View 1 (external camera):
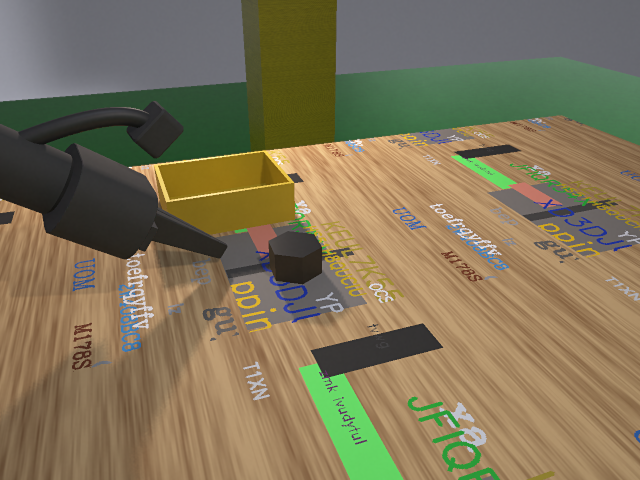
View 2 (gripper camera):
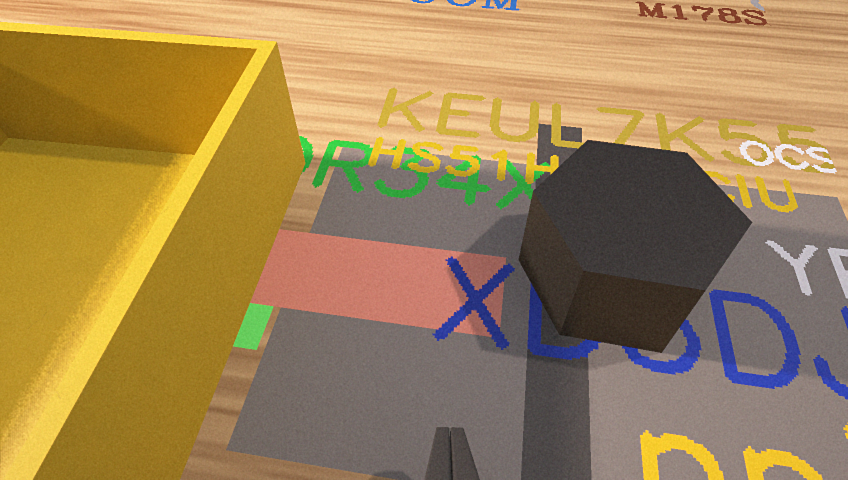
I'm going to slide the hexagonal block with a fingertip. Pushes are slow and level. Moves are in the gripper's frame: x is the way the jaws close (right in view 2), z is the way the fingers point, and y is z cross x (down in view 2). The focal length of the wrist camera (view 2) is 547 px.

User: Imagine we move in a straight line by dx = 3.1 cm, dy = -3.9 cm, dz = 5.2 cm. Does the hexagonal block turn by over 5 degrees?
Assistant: Yes

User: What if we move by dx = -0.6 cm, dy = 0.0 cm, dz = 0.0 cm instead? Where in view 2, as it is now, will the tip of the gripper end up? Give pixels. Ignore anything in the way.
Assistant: (416, 455)
